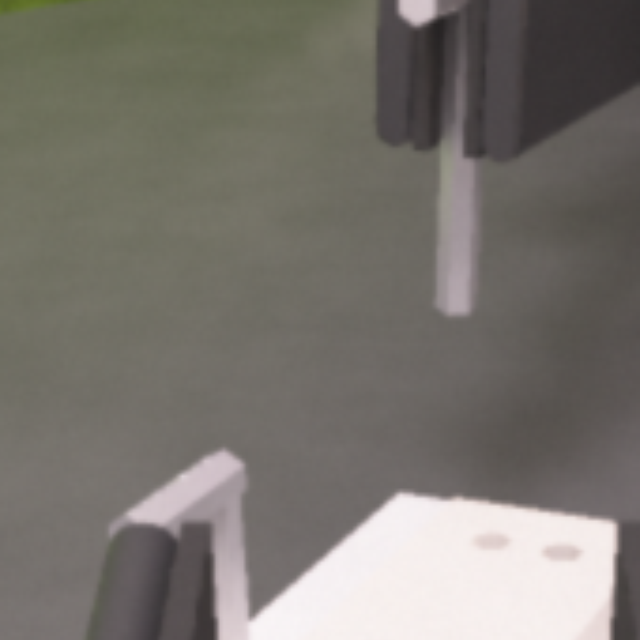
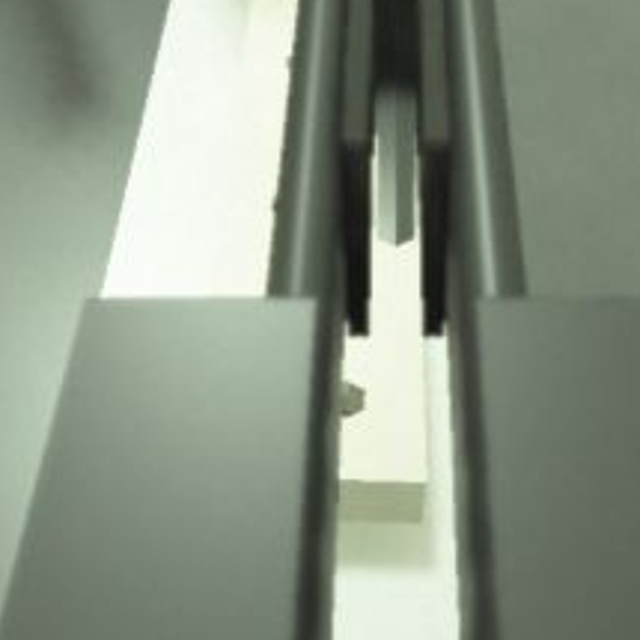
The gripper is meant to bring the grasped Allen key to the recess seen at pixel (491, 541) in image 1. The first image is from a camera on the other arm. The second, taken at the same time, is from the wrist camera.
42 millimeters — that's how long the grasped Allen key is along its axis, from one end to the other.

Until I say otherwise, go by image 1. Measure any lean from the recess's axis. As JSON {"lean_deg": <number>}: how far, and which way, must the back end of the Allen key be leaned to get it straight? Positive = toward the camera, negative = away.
{"lean_deg": -2}
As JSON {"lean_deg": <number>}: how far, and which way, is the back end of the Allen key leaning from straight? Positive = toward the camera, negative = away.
{"lean_deg": 2}
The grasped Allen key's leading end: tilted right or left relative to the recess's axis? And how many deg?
left, 4°
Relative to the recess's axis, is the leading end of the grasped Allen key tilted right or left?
left
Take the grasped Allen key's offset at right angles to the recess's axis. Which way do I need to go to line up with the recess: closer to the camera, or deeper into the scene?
Closer to the camera.
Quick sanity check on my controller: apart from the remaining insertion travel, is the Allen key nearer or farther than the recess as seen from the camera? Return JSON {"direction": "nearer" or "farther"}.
{"direction": "farther"}
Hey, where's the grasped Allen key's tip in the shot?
[455, 309]
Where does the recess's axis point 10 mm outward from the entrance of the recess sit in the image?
[489, 467]
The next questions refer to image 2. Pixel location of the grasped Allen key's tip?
[395, 232]
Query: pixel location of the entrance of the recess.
[346, 399]
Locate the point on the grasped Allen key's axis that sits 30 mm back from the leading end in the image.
[395, 22]
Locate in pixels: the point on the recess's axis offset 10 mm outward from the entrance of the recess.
[350, 345]
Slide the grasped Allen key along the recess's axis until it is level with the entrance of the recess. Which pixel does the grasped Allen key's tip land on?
[378, 402]
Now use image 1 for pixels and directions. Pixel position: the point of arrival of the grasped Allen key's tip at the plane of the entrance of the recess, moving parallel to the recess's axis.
[462, 535]
